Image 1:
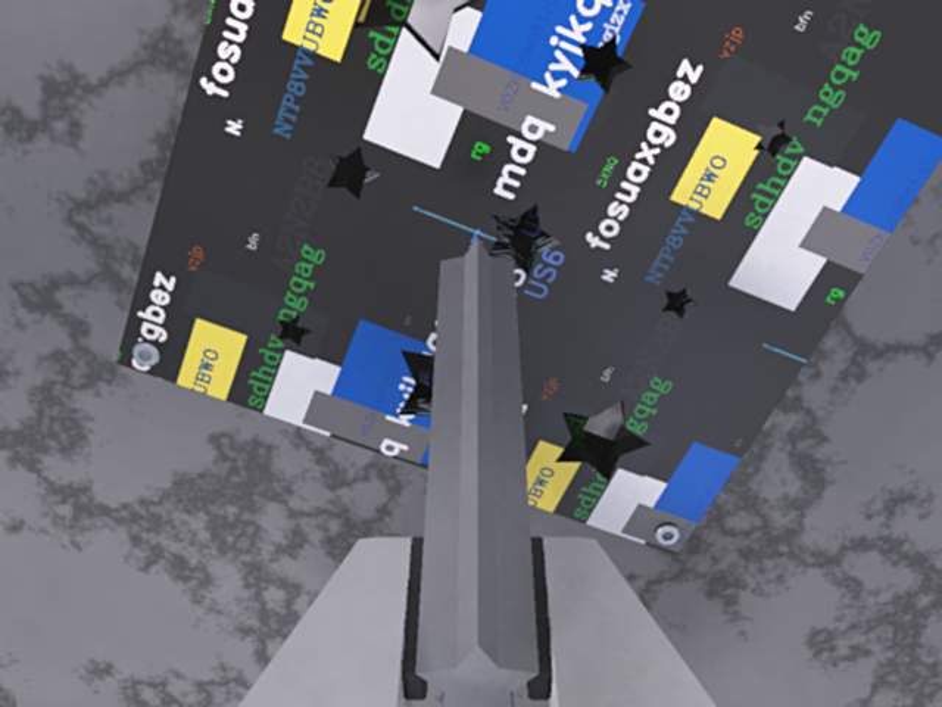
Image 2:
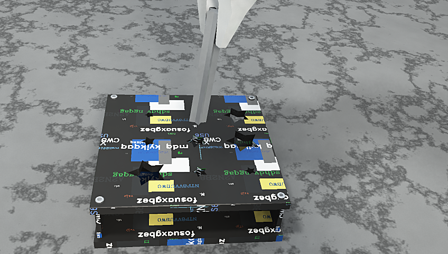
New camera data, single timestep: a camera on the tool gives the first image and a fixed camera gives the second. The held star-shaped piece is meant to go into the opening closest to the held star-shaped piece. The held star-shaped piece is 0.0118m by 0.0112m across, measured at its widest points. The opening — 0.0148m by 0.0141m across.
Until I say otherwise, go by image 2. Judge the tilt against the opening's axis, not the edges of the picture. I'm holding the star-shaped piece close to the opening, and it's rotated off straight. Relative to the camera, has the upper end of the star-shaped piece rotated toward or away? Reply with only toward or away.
away
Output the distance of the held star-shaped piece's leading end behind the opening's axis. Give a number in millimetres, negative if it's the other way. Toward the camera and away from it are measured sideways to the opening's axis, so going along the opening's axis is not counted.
-9.1
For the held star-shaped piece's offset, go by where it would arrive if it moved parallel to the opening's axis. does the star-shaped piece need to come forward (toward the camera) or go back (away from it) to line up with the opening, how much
back, 9.1 mm
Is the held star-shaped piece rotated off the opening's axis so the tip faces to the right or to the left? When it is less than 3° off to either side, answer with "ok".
left
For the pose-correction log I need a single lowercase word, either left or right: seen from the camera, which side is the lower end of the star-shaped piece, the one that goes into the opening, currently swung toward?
left
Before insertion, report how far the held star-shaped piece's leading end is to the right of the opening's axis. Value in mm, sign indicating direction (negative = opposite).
-0.5
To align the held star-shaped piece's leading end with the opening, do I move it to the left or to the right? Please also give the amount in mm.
right, 0.5 mm
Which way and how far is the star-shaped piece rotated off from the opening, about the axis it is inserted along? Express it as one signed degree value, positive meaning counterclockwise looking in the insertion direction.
+22°
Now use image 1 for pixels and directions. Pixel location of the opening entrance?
[520, 239]
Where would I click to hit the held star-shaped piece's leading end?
[477, 271]
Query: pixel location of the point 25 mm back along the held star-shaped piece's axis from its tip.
[477, 362]
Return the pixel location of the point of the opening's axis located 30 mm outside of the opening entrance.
[525, 311]
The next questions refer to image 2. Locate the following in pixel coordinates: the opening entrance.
[196, 141]
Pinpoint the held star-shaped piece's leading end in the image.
[197, 120]
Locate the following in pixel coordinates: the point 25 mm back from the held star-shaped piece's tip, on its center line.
[202, 88]
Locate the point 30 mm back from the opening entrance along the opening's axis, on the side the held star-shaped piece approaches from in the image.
[198, 107]
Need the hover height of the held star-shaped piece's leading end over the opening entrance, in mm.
25.1 mm
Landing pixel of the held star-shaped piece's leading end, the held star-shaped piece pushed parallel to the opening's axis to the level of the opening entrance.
[195, 148]
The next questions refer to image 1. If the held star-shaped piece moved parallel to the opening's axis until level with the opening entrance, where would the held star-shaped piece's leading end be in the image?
[478, 215]
